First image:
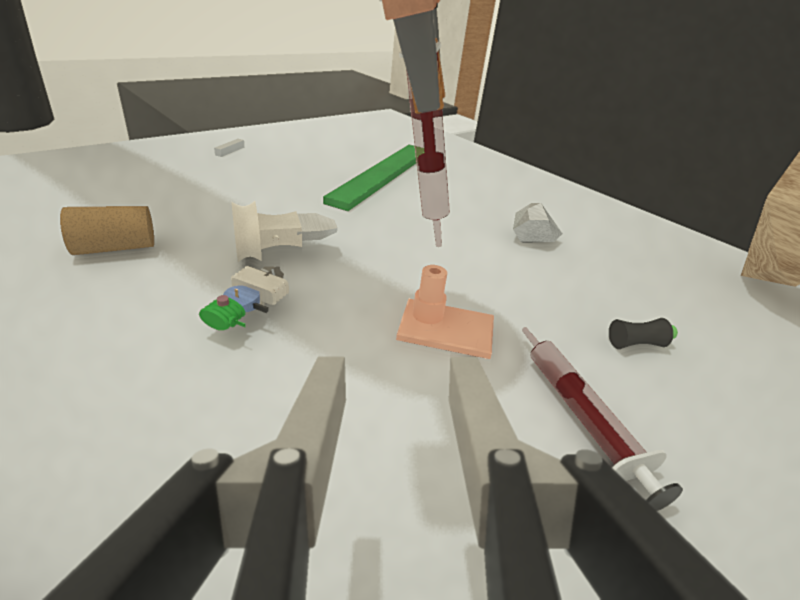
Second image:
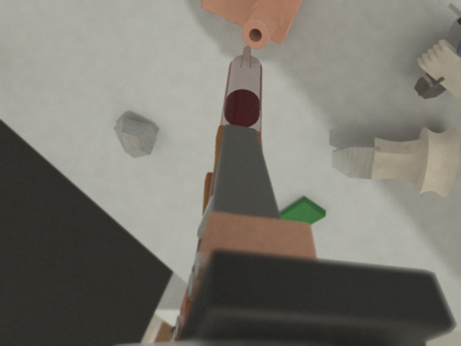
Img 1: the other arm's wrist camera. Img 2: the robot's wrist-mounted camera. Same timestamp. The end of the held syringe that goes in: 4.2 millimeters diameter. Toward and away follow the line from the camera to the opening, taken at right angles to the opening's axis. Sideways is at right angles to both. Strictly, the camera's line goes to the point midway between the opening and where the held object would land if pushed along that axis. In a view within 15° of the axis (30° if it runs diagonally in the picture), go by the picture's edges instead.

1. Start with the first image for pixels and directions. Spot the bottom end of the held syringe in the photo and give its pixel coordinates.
[438, 245]
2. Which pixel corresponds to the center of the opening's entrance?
[435, 270]
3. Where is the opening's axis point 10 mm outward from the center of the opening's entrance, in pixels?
[437, 255]
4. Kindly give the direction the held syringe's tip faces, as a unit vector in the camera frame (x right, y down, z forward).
[0.13, 0.82, 0.56]
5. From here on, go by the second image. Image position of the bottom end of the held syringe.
[247, 49]
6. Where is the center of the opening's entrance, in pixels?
[255, 35]
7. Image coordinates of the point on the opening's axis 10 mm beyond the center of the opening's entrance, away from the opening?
[250, 43]
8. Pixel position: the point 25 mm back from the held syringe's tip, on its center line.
[244, 78]
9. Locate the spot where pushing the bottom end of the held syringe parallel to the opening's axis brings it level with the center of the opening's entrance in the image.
[255, 35]
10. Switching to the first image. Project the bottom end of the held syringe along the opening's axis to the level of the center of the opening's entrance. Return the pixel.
[434, 271]
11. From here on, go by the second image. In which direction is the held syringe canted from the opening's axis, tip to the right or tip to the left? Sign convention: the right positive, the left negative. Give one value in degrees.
-12
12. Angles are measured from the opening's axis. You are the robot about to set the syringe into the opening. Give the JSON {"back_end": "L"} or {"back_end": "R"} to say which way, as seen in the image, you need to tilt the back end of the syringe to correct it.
{"back_end": "L"}
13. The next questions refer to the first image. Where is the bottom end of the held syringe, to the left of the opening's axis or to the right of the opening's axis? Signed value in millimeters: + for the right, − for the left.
0
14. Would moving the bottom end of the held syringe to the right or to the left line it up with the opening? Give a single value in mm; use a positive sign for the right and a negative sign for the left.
0
